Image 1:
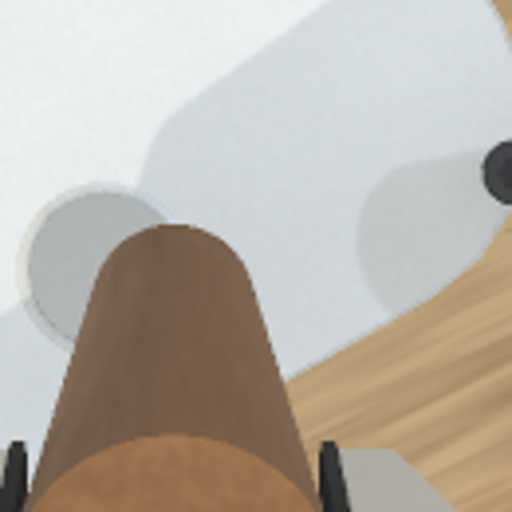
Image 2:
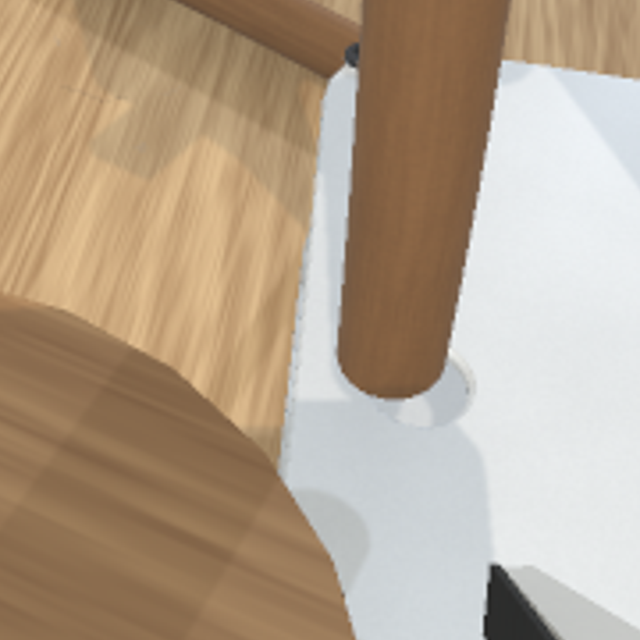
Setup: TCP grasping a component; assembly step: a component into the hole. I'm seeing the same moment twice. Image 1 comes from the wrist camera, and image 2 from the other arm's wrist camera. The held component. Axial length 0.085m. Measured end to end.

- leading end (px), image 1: (173, 306)
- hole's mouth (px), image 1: (104, 271)
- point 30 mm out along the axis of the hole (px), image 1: (45, 316)
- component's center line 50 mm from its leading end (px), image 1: (173, 427)
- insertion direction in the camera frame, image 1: [0.10, 0.01, 0.99]
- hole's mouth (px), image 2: (418, 380)
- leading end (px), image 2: (391, 353)
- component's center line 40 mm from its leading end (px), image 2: (425, 99)
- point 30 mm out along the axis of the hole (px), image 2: (463, 204)
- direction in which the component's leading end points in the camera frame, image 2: [0.09, 0.60, 0.79]
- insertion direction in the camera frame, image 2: [0.01, 0.66, 0.75]
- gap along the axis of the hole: 10.1 mm
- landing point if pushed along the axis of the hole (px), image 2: (378, 407)
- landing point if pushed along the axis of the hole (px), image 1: (185, 291)

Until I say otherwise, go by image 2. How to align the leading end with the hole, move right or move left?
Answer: right

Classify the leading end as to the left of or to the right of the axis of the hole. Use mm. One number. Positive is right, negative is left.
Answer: -4.0

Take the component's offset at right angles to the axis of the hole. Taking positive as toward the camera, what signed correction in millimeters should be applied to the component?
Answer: -5.8 mm

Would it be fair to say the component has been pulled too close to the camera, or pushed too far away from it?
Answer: pulled

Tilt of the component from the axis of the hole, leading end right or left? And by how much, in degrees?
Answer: right, 3°

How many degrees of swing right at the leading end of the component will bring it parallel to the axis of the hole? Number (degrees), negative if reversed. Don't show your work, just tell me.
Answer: -3

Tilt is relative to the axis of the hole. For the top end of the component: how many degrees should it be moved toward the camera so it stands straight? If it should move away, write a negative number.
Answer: -5°
